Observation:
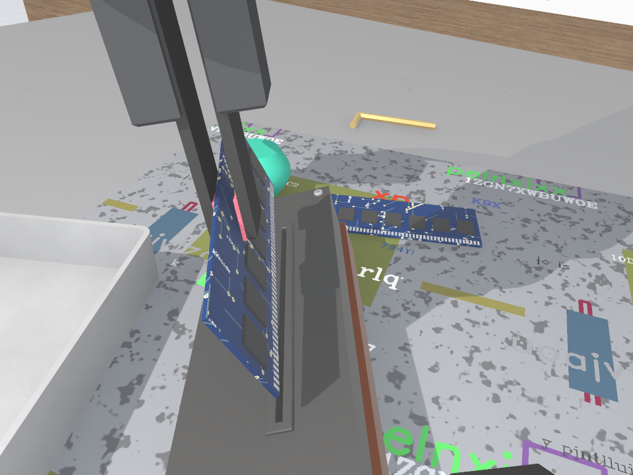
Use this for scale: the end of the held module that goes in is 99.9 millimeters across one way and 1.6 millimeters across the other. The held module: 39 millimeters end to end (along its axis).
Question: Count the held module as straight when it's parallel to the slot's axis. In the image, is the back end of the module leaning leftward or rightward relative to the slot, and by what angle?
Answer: Leftward, 10°
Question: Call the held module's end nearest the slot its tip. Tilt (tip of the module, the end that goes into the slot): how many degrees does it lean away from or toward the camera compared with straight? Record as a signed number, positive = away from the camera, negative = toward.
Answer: 5°
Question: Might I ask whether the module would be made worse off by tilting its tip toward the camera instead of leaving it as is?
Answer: No
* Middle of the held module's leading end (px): x=274, y=269
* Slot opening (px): x=282, y=303
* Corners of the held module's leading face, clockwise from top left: x=270, y=190, x=273, y=189, x=279, y=388, x=274, y=389
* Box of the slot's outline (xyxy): [275, 229, 286, 415]
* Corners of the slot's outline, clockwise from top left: x=281, y=230, x=286, y=229, x=282, y=414, x=275, y=415
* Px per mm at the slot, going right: 2.7
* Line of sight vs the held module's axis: 49 degrees
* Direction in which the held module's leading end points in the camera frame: [0.38, 0.66, 0.65]
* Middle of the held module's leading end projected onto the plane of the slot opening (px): x=286, y=302
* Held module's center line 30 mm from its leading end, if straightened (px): x=246, y=199
